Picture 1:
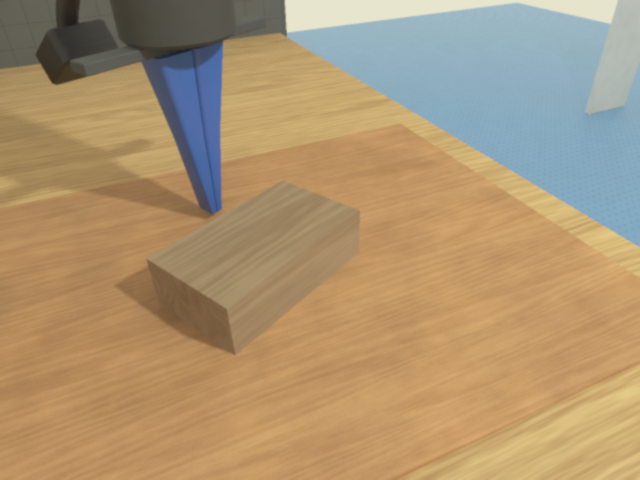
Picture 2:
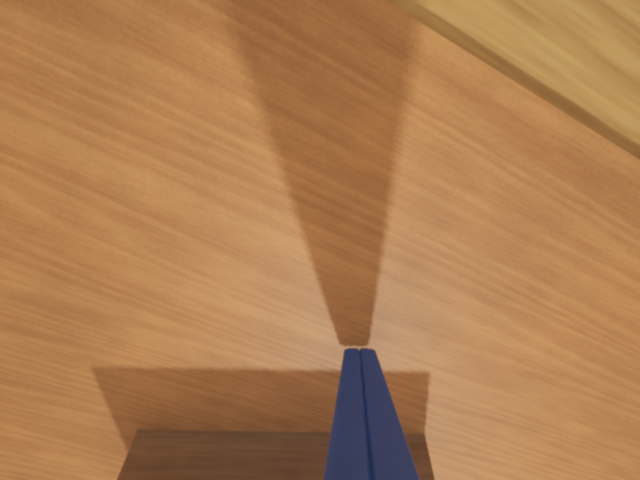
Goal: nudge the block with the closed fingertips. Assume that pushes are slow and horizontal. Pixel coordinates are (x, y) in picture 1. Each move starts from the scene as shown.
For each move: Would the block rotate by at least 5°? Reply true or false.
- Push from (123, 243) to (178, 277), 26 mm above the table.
true
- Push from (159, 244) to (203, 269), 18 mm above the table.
true
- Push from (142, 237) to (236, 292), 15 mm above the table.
true
